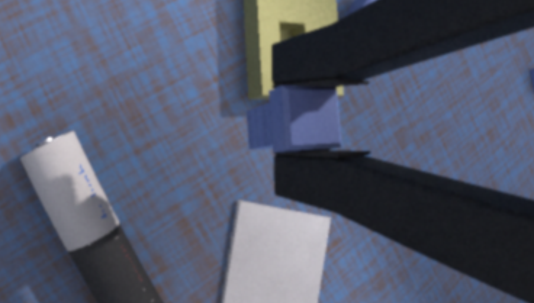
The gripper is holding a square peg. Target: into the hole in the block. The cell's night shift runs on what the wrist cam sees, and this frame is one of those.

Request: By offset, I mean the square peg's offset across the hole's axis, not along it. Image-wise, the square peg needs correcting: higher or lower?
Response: Higher
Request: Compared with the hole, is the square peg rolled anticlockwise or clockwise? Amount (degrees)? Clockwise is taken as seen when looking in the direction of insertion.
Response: 0 deg
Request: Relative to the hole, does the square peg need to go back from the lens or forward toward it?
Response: Back from the lens, 43.0 mm.
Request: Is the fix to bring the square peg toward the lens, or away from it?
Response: Away from the lens, 43.0 mm.
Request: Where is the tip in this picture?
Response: x=264, y=129
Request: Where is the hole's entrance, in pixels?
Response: x=293, y=36
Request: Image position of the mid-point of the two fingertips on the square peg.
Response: x=289, y=119
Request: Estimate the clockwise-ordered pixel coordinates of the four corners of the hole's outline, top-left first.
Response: x=279, y=21, x=304, y=23, x=306, y=51, x=281, y=50
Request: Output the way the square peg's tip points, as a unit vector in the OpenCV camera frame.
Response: [-0.49, 0.13, 0.86]
